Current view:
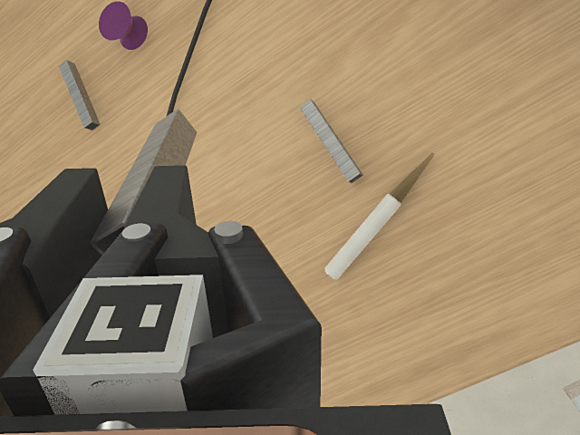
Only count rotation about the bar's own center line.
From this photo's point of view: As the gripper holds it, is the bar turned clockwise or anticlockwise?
Anticlockwise
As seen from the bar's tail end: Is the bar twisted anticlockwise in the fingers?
Yes
